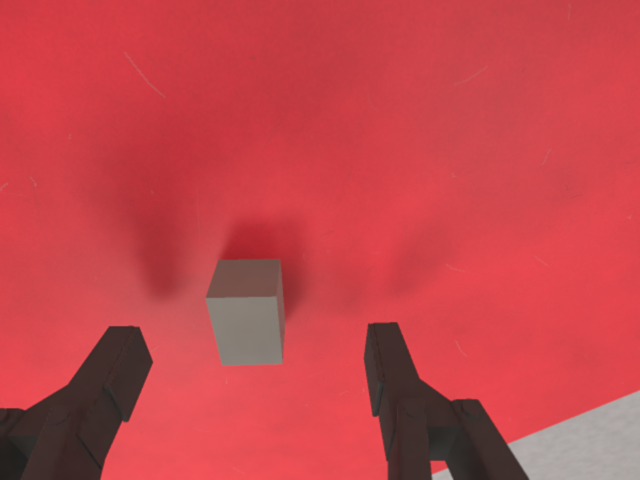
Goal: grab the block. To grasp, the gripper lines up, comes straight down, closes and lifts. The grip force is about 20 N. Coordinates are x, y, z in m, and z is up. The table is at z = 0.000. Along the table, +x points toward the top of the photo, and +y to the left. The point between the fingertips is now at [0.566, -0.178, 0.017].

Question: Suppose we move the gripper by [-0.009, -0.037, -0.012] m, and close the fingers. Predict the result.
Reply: A finger hits the block on the way in.

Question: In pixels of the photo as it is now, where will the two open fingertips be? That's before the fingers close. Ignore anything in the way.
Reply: [262, 332] and [453, 329]
